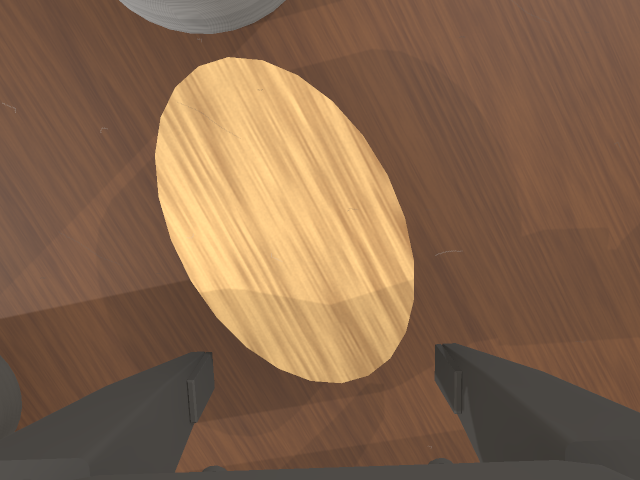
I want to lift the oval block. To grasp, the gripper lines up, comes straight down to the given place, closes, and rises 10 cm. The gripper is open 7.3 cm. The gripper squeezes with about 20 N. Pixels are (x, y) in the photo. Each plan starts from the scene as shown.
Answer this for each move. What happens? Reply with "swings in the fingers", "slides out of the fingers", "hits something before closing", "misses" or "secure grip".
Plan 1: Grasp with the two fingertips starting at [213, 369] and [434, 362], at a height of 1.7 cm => slides out of the fingers
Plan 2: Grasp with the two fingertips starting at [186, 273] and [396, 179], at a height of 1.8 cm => secure grip
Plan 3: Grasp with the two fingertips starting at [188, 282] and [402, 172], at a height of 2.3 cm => secure grip
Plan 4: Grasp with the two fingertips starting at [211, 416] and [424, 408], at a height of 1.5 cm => misses
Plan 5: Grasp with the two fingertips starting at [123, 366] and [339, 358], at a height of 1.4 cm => hits something before closing
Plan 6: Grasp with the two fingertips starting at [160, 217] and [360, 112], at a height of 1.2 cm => secure grip
